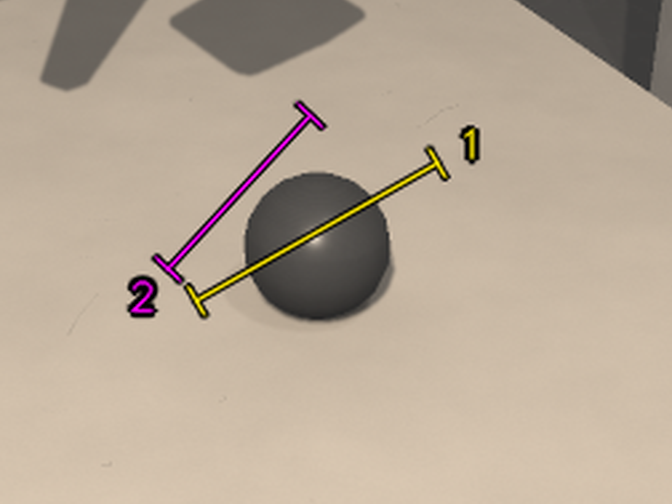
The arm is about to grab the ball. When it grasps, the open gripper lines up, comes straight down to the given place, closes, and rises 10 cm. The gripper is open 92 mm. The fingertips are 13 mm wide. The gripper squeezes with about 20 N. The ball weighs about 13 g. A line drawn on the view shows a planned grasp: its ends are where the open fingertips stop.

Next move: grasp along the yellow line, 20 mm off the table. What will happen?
It's held firmly, and lifts cleanly.
